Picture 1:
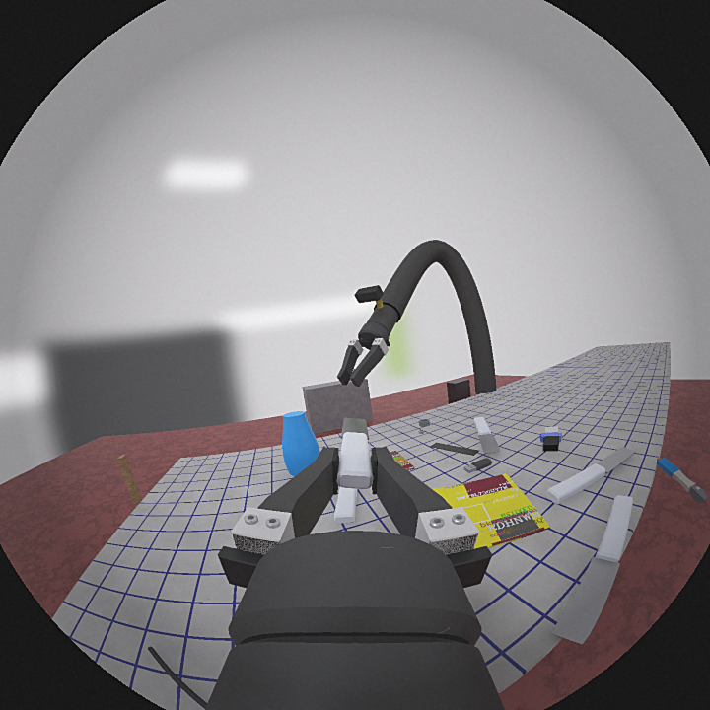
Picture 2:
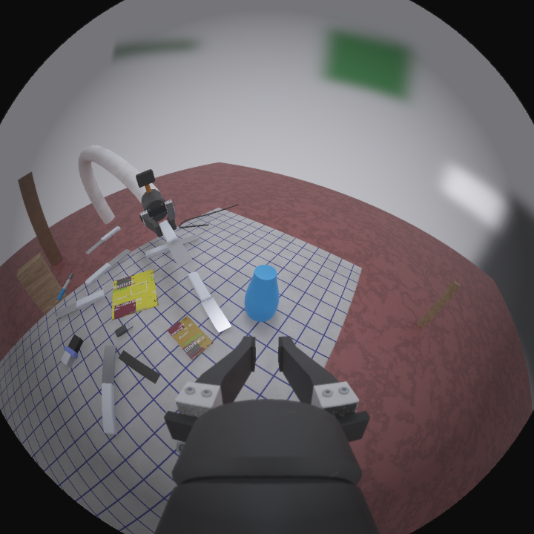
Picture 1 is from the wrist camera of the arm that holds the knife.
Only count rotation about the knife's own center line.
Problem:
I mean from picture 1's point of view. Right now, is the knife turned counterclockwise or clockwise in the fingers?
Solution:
clockwise

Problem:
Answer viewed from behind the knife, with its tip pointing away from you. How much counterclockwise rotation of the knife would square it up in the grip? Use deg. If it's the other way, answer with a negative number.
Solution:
+4
